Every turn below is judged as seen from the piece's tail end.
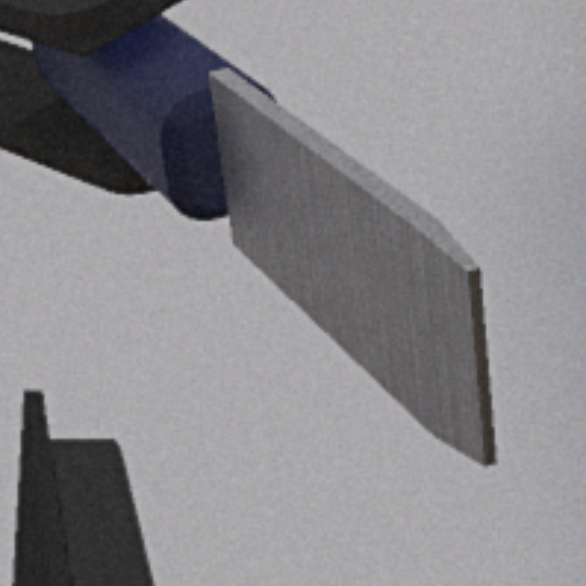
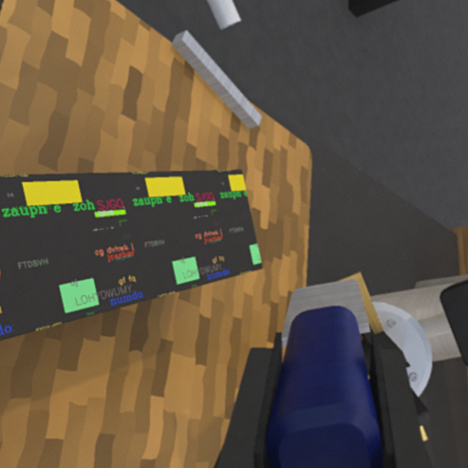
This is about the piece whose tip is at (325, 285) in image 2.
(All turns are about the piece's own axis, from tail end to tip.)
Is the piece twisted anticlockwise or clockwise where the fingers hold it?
anticlockwise

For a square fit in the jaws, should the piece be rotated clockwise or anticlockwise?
clockwise

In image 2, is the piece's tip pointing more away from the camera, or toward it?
away
